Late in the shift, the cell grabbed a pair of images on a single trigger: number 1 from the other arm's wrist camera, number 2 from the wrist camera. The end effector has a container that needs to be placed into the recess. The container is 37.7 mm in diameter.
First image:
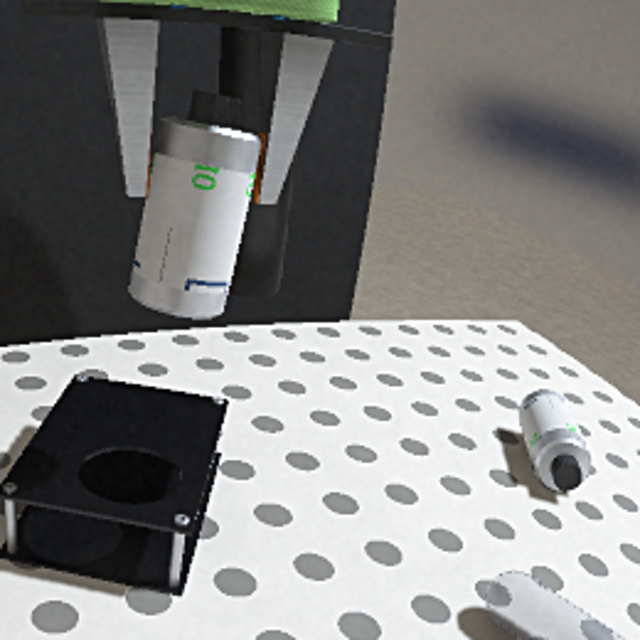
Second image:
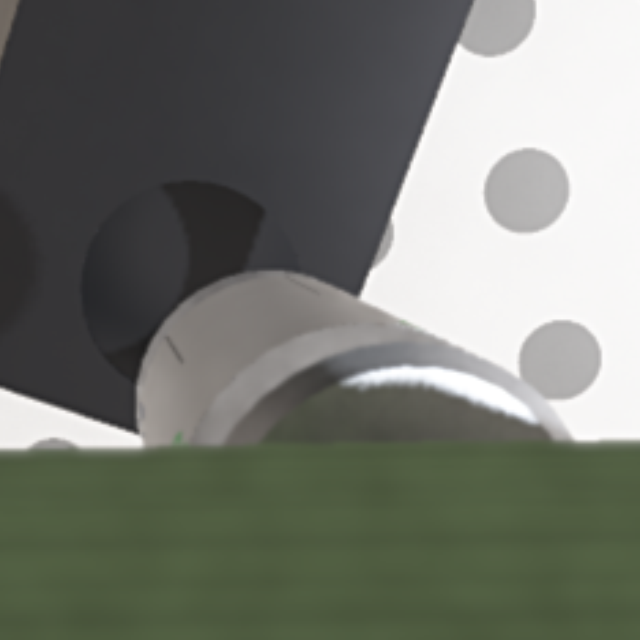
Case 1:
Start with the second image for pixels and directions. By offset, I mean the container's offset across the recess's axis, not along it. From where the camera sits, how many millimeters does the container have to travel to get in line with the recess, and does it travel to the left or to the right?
13.5 mm, to the left

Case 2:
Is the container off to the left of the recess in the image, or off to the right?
It's off to the right.

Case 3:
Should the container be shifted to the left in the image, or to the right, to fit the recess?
It should be shifted to the left.

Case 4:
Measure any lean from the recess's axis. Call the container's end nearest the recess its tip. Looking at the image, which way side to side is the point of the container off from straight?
Left

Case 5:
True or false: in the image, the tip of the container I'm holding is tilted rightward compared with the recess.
False

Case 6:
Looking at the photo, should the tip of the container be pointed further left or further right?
It should be pointed further right.

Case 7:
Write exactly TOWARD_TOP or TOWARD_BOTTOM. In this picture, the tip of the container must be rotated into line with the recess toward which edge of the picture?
TOWARD_TOP

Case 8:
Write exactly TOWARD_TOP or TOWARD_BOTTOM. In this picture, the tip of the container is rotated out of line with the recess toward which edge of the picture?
TOWARD_BOTTOM

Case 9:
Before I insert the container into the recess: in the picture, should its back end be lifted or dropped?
Dropped
